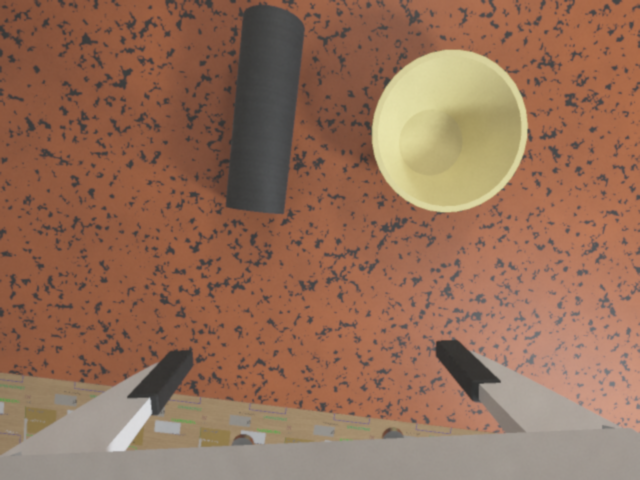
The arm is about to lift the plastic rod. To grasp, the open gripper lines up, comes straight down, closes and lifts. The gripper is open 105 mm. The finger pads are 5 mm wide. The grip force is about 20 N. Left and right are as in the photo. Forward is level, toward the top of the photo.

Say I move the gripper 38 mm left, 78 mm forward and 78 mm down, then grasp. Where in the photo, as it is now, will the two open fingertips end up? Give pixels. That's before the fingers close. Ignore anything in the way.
(172, 183) and (336, 179)

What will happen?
It's held firmly, and lifts cleanly.
